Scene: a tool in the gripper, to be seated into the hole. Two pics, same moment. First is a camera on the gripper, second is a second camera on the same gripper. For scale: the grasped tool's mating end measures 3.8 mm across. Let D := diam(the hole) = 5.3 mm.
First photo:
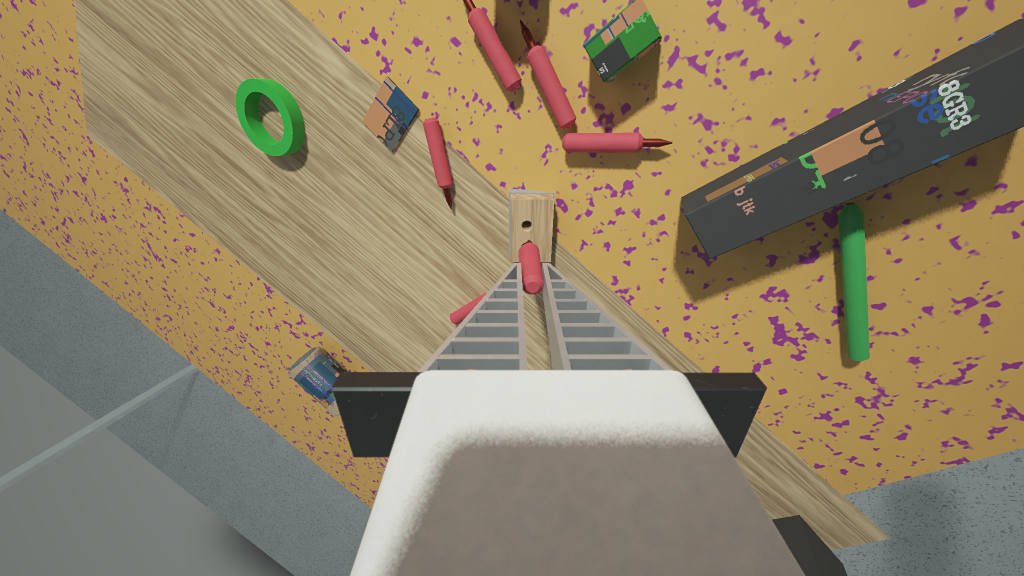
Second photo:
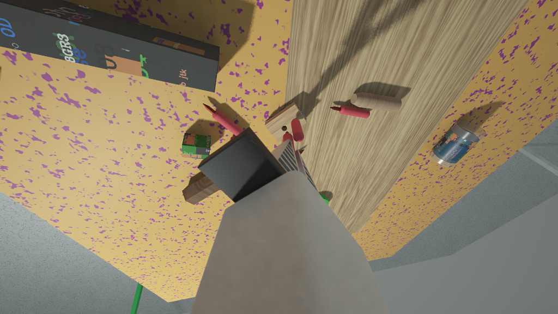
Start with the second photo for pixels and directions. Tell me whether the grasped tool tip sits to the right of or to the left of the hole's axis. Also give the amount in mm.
Right, 2 mm
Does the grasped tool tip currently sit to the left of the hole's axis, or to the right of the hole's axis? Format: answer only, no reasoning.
Right
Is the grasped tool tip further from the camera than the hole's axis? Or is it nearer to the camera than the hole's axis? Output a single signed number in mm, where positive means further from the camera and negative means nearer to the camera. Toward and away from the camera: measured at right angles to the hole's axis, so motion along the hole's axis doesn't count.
-2
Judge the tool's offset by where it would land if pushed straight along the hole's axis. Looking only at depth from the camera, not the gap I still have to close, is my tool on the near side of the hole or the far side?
It's on the near side.
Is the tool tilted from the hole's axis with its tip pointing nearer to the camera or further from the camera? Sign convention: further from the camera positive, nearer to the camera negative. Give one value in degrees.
-0.3
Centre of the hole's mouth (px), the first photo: [526, 225]
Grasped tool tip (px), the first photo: [528, 240]
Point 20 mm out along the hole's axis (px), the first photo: [528, 239]
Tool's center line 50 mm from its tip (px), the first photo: [532, 285]
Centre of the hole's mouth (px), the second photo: [284, 128]
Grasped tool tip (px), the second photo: [286, 131]
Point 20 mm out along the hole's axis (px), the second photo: [285, 135]
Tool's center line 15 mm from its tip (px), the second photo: [287, 137]
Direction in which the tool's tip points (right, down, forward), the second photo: [-0.01, -0.49, 0.87]
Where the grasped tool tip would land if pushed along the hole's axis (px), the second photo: [286, 126]
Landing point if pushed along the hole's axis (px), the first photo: [528, 230]
